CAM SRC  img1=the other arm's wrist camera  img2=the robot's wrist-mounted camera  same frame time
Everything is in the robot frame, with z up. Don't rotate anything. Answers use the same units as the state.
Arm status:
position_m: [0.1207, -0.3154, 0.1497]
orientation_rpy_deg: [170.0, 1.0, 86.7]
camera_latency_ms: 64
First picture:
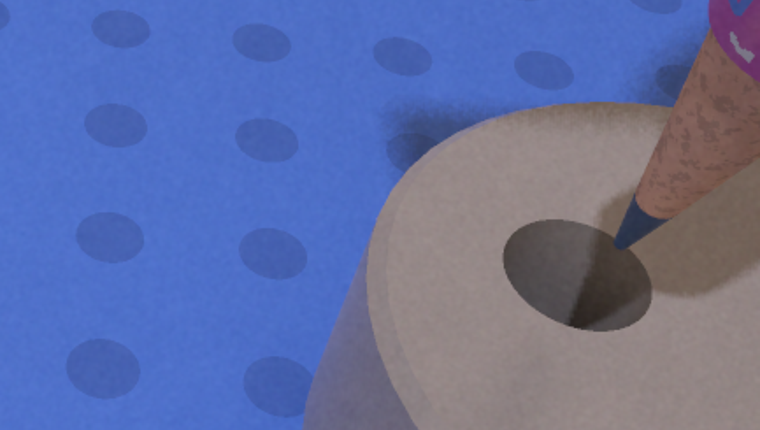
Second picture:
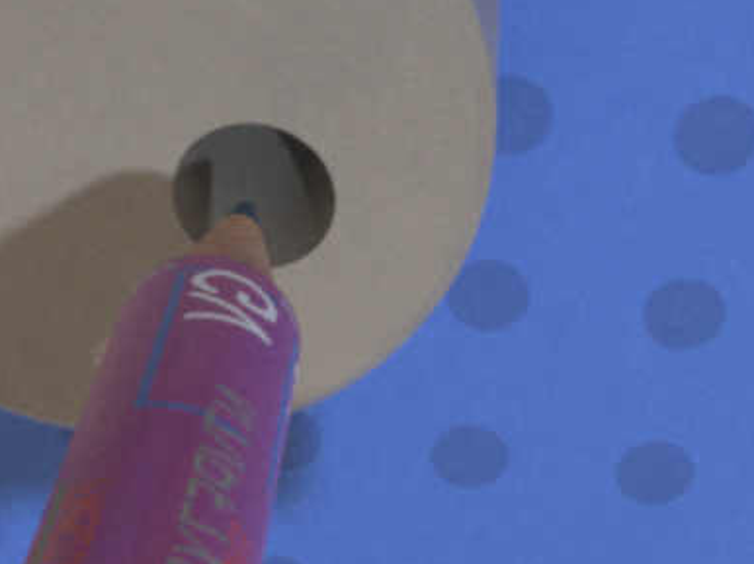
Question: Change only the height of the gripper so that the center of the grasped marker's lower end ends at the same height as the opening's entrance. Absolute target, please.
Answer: [0.1207, -0.3154, 0.1387]
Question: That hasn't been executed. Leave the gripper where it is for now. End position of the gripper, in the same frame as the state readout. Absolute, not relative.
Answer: [0.1207, -0.3154, 0.1497]
